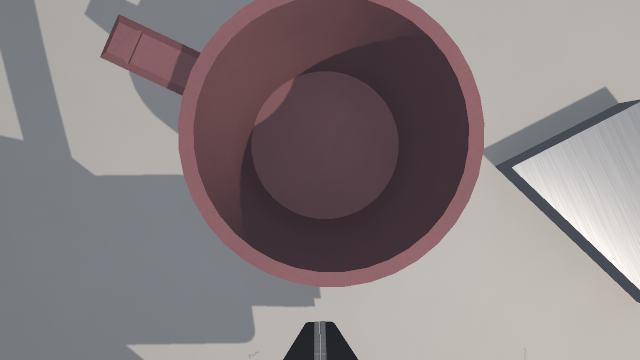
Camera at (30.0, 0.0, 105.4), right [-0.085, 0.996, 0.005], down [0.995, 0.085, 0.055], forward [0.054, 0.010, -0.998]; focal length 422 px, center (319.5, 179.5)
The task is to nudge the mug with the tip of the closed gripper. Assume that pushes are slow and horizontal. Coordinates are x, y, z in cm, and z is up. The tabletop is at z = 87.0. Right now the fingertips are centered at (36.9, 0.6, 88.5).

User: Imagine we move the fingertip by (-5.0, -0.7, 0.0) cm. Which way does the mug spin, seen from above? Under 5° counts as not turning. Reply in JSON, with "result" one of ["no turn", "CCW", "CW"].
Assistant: {"result": "no turn"}

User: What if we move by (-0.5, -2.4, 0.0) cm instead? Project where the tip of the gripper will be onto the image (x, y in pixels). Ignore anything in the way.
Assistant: (262, 310)

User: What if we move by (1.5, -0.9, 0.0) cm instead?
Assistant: (293, 358)
